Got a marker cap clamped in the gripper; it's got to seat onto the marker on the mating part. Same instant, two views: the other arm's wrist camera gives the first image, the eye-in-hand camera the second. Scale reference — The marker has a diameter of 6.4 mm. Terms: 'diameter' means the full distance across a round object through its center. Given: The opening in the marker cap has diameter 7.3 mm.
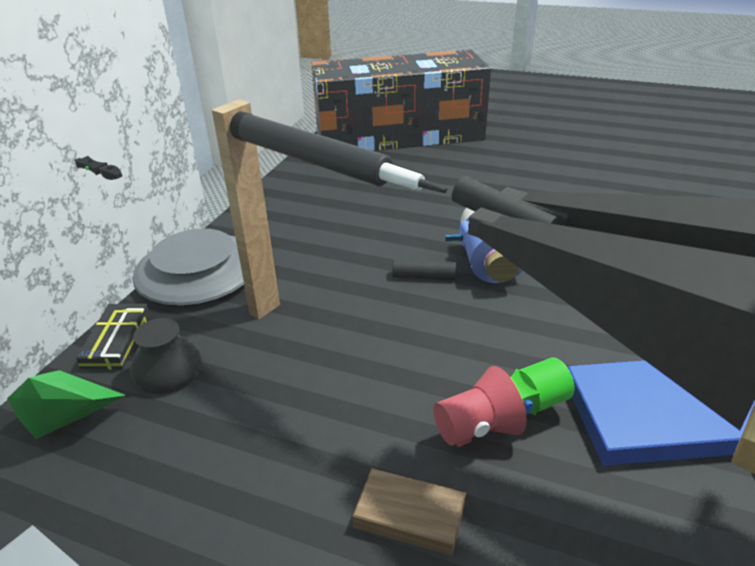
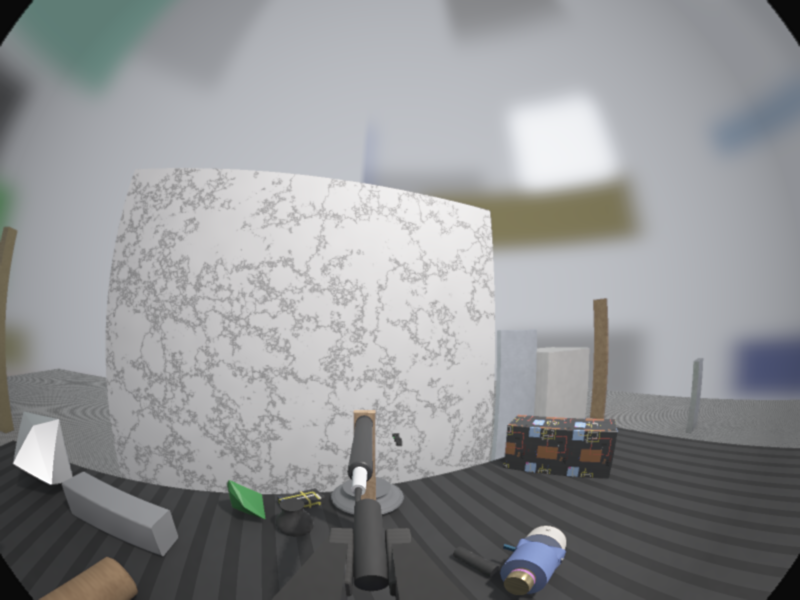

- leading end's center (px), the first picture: (458, 188)
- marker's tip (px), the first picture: (445, 190)
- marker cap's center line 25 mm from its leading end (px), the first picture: (520, 217)
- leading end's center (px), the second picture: (367, 507)
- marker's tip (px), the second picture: (357, 503)
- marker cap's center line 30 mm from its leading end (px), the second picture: (370, 568)
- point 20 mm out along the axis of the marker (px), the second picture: (355, 534)
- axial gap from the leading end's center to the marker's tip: 2.9 mm
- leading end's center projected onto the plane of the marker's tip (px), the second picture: (367, 503)
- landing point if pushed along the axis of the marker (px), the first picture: (451, 186)

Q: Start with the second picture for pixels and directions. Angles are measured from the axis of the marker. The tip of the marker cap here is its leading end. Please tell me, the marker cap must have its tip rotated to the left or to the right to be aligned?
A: To the right.

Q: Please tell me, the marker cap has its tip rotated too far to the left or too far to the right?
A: Too far to the left.

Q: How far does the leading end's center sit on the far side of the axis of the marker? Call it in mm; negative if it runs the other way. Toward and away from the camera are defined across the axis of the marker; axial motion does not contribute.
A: -0.4

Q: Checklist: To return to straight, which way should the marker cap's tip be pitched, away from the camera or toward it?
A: The tip should be pitched 9° away from the camera.

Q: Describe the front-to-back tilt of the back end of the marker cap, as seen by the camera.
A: Leaning away from the camera

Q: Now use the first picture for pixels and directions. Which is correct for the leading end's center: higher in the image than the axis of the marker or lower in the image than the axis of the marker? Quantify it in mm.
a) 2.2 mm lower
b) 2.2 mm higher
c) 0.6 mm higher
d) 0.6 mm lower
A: b
